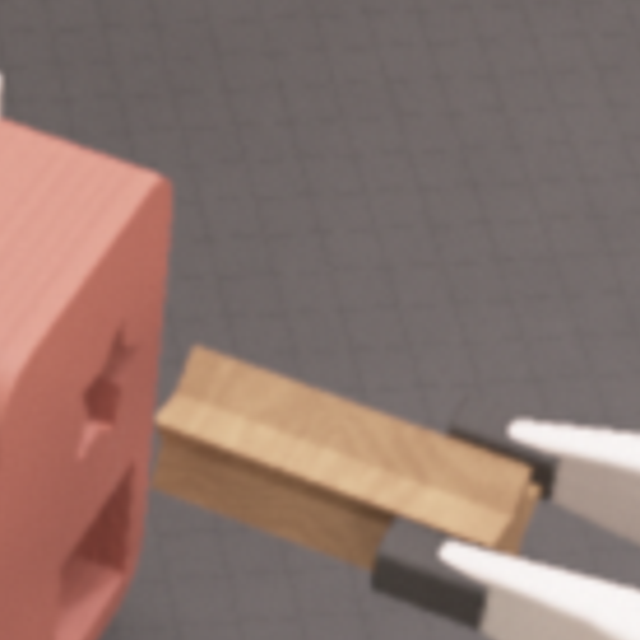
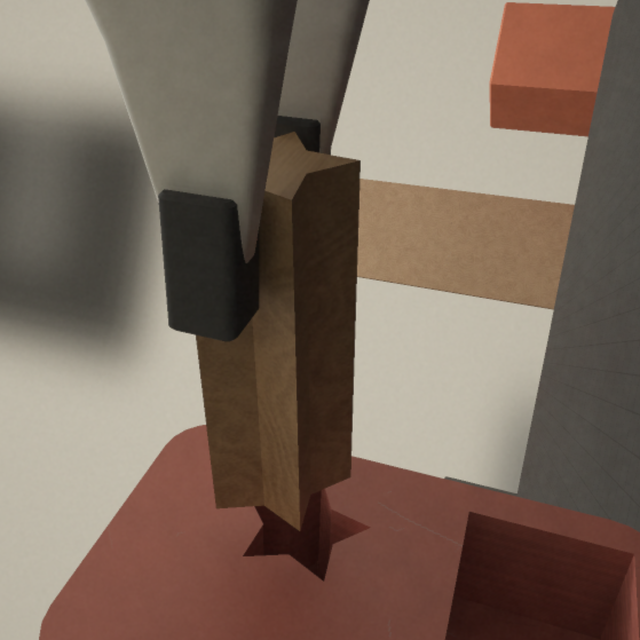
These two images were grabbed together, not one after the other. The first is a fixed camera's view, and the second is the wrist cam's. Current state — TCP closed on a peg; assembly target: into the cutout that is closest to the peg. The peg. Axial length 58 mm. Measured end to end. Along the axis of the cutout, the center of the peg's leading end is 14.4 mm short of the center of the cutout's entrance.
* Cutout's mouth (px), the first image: (107, 388)
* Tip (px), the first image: (180, 415)
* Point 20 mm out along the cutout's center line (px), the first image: (218, 430)
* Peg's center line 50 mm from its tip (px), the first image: (466, 521)
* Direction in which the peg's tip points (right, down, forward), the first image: [-0.88, -0.33, 0.35]
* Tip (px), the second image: (278, 476)
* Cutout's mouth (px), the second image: (301, 525)
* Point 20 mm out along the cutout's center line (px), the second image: (302, 446)
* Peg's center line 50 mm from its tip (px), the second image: (266, 216)
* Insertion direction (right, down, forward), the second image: [0.02, 0.84, 0.55]
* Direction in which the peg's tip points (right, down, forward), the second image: [0.05, 0.83, 0.56]
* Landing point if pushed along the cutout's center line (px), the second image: (278, 532)
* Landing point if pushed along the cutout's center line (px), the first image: (100, 385)
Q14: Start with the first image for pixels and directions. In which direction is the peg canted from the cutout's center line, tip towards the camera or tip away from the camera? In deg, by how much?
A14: Away, 2 degrees
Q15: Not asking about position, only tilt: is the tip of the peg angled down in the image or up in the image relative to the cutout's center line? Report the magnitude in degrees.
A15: 0 degrees
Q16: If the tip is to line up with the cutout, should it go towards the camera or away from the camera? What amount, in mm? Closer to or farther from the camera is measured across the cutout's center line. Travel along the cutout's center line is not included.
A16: Away, 4.6 mm
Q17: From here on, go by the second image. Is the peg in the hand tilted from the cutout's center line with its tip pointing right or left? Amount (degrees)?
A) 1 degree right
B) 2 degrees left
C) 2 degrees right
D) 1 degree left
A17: C
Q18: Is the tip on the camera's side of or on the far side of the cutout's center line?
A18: Camera's side
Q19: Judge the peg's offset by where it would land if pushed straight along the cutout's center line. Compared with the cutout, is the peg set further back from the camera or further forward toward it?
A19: Further forward
